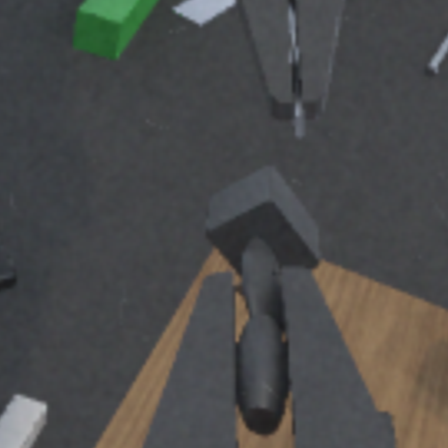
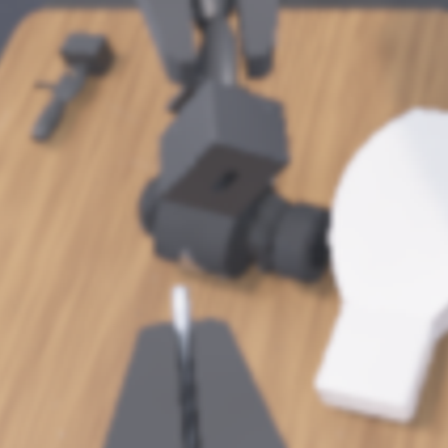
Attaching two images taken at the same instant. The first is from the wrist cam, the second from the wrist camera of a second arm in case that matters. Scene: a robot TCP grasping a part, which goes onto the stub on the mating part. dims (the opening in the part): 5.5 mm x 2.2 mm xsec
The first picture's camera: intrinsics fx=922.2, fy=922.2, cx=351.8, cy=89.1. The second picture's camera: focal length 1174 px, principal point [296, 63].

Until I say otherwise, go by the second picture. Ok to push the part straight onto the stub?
No. Turn the part 31 degrees clockwise, as seen from its back end. Move the part 7.0 mm left and 5.3 mm closer to the camera. Then push it straight on.
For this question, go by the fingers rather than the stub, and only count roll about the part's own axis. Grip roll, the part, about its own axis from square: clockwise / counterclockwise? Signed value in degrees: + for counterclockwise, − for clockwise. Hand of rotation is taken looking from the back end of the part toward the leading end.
30
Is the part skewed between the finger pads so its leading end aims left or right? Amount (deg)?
3 degrees left
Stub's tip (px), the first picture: [299, 126]
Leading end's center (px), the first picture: [264, 212]
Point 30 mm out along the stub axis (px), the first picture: [307, 220]
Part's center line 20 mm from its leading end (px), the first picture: [263, 287]
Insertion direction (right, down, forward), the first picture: [-0.10, -0.48, 0.87]
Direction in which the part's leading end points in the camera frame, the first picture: [-0.07, -0.47, 0.88]
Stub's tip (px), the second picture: [181, 296]
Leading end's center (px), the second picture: [224, 181]
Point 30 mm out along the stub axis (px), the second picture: [168, 107]
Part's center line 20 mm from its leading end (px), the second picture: [216, 71]
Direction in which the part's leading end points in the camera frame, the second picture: [0.10, 0.77, -0.63]
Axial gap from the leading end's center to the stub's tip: 20.2 mm
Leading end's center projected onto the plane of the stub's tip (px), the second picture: [237, 310]
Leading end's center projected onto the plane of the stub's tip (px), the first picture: [263, 150]
